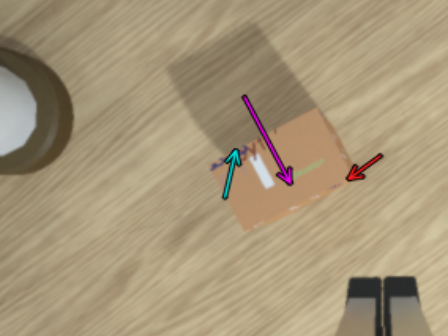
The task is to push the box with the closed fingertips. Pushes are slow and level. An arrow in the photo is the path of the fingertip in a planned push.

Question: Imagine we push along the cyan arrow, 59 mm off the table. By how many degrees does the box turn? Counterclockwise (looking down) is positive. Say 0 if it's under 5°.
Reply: -26
